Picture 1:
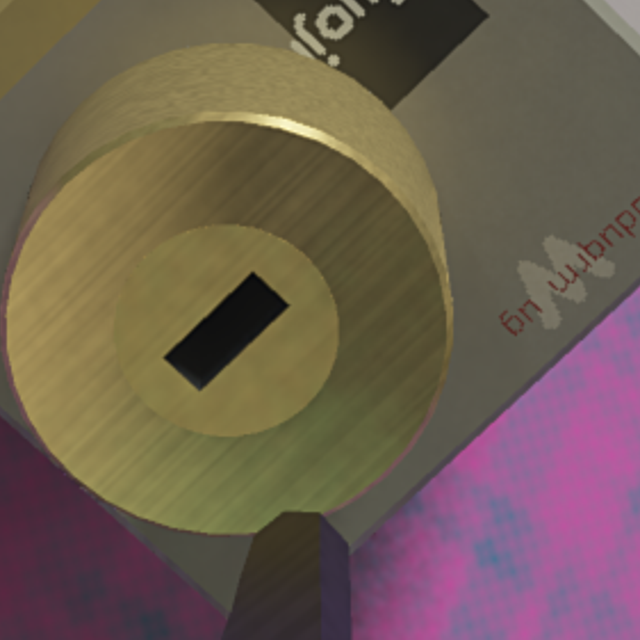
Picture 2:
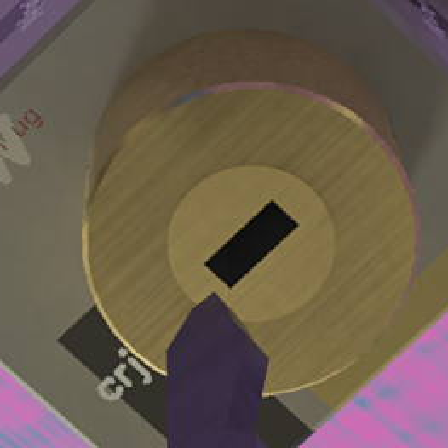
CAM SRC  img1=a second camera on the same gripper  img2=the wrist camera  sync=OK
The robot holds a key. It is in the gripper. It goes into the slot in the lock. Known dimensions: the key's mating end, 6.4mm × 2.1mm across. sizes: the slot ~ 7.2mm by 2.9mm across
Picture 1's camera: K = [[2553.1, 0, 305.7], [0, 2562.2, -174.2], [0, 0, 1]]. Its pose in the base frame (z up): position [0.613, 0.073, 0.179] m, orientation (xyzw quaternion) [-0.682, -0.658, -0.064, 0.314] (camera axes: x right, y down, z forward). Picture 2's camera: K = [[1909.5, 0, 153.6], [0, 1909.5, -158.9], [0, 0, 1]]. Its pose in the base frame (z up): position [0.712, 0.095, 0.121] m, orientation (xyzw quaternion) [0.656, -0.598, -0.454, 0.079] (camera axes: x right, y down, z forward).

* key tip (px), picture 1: (283, 537)
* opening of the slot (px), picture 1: (226, 331)
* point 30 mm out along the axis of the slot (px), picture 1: (205, 613)
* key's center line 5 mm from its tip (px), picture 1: (282, 589)
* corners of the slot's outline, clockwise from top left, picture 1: (162, 357), (253, 270), (290, 305), (199, 391)
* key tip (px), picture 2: (213, 311)
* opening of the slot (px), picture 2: (251, 244)
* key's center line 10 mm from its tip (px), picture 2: (218, 388)
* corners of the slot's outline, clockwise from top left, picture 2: (202, 263), (272, 198), (299, 224), (230, 289)
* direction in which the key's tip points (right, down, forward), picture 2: [0.00, -0.22, 0.98]
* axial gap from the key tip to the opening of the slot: 17.3 mm
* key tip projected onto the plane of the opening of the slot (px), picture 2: (206, 204)
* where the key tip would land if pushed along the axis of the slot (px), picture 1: (286, 384)
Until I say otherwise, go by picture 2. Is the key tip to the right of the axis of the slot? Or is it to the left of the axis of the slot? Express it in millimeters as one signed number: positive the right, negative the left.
-3.0
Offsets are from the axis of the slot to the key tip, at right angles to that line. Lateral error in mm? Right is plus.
-3.0 mm
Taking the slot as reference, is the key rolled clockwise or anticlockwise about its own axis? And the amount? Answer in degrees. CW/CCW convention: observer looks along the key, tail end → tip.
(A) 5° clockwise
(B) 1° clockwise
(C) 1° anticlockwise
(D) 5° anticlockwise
A
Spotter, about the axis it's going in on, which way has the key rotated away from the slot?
Clockwise
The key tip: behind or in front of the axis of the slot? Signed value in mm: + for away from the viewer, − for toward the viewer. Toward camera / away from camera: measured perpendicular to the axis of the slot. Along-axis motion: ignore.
-3.5
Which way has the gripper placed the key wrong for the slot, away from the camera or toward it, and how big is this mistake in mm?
Toward the camera, 3.5 mm.
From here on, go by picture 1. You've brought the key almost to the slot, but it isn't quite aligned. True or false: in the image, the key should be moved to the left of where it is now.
True
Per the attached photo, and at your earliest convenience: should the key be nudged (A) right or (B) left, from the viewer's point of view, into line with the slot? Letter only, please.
B
